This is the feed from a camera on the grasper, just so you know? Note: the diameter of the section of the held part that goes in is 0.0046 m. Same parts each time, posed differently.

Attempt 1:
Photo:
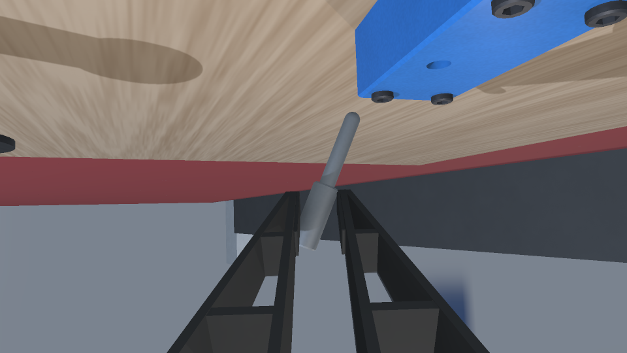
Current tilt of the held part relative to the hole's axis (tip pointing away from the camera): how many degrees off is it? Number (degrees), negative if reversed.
+6

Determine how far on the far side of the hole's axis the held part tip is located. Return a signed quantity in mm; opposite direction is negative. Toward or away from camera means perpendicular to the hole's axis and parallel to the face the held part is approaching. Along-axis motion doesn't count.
+19.8

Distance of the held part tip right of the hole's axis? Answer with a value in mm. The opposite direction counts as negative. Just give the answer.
-22.2

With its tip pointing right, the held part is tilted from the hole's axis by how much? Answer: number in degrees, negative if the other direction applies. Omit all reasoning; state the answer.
+23

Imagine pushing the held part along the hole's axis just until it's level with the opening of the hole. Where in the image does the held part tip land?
(354, 96)

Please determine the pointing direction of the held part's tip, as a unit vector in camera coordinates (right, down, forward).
[0.36, -0.93, 0.10]

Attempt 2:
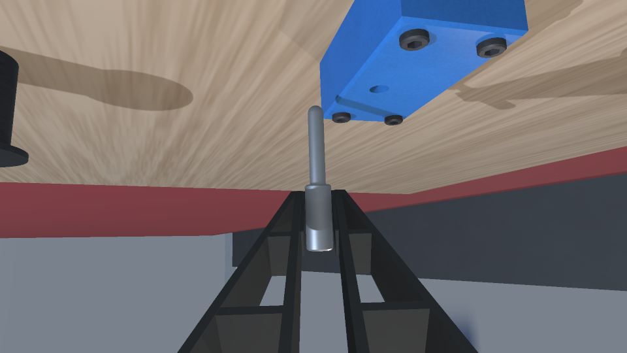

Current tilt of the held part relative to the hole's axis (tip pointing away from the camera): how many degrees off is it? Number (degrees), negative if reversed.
-6

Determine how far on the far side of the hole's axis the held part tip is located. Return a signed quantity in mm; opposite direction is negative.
+0.2

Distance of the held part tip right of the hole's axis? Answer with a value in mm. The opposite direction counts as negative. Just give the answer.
-18.8

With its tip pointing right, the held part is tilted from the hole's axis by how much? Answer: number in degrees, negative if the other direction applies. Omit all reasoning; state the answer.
+1

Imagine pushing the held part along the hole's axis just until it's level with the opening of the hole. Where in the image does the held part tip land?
(314, 94)

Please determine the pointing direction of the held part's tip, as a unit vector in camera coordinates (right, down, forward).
[-0.03, -1.00, 0.07]

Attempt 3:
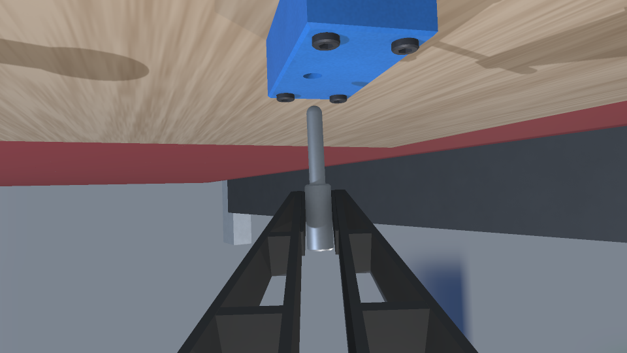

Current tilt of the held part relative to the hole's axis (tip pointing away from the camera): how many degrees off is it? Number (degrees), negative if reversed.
+2

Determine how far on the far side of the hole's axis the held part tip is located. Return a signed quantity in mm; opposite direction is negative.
-1.1

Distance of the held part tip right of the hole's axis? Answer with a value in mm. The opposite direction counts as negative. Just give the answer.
+0.1

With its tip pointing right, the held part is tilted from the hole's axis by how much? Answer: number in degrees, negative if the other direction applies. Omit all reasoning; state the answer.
-1

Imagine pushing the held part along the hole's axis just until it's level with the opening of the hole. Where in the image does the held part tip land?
(312, 74)

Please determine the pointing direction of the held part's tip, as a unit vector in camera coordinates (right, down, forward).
[-0.05, -1.00, 0.08]

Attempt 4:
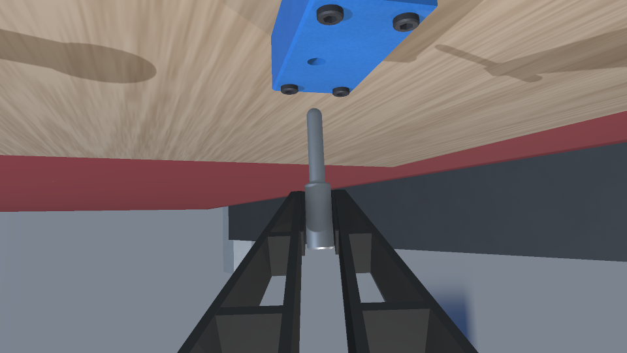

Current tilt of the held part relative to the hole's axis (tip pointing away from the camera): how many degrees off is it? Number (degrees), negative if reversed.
+5

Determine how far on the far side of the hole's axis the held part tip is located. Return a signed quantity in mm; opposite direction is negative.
0.0

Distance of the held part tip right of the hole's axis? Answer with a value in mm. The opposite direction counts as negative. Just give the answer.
-1.3

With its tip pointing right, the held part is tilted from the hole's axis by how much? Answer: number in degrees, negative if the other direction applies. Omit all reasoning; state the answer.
-1

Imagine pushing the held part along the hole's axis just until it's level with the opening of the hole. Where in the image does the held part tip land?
(312, 61)

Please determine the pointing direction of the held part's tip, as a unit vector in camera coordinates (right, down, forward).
[-0.04, -0.98, 0.20]

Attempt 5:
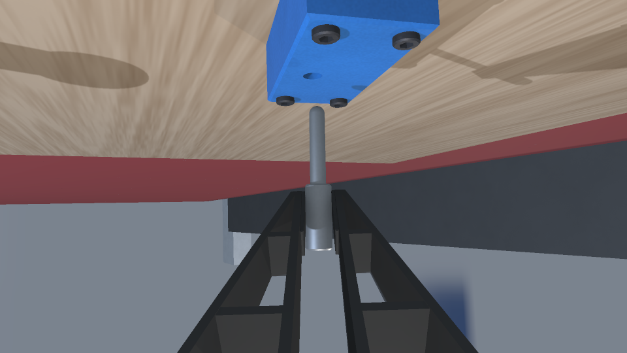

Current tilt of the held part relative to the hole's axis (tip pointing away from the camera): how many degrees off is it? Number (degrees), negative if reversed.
+1

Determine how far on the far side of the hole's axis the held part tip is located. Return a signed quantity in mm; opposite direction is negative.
+1.5

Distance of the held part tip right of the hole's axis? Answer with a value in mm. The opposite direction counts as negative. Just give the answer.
+0.9

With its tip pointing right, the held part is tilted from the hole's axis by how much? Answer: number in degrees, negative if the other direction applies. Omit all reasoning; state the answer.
+1

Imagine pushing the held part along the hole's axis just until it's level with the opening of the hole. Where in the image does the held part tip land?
(315, 77)

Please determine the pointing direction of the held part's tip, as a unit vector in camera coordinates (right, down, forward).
[-0.02, -0.99, 0.11]

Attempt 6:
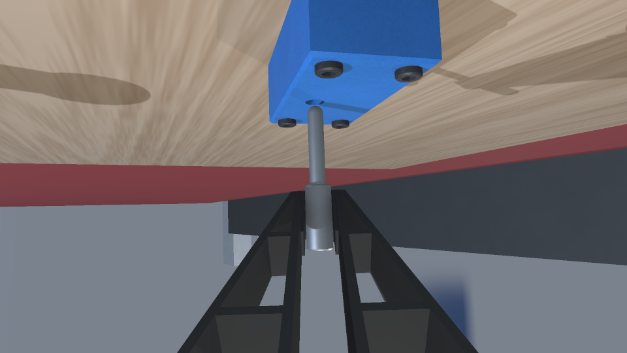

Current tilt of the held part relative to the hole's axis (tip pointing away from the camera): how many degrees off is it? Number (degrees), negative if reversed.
0

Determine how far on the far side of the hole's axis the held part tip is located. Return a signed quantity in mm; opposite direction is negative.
0.0

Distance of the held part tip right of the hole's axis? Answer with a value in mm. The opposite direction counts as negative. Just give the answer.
0.0

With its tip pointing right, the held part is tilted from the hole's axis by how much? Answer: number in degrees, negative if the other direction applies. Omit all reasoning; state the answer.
0

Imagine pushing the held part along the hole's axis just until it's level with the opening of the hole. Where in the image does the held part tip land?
(314, 102)

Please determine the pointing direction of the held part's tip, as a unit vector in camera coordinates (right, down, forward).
[-0.03, -1.00, 0.09]

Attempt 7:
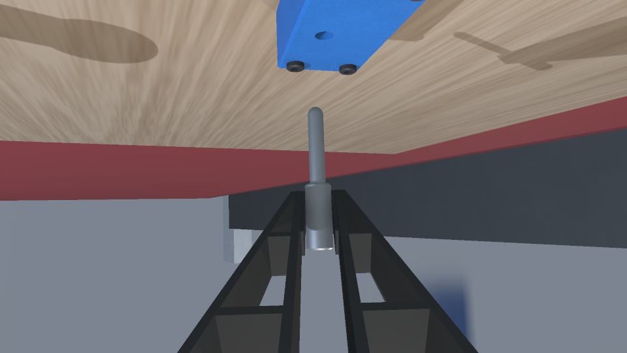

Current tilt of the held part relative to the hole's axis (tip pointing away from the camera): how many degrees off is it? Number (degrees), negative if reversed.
+3

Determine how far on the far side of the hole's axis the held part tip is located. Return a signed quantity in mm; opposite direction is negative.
+2.0

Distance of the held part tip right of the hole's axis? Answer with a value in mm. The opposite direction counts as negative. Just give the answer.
-3.5

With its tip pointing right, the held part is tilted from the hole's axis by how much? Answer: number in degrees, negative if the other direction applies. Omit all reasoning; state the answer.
0

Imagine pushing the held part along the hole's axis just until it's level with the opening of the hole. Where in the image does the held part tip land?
(312, 39)

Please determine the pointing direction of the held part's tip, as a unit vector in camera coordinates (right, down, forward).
[-0.03, -0.99, 0.15]

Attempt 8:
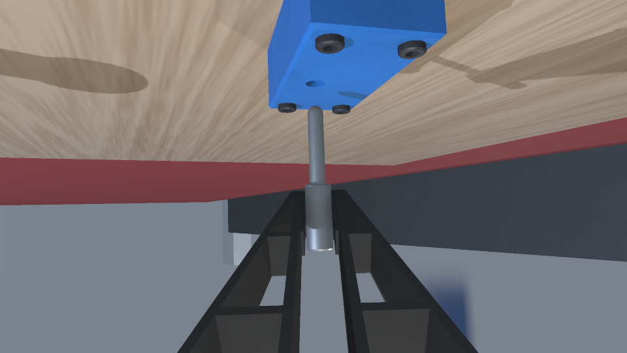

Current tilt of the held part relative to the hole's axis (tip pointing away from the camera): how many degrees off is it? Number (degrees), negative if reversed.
0

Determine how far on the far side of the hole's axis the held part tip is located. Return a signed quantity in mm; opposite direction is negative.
+3.1

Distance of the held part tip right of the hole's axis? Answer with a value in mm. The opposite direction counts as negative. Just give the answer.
-0.3

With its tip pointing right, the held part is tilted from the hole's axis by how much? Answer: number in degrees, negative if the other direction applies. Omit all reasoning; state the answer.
0

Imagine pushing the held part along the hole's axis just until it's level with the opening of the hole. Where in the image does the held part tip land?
(314, 87)

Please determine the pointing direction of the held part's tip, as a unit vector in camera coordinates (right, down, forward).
[-0.03, -1.00, 0.09]
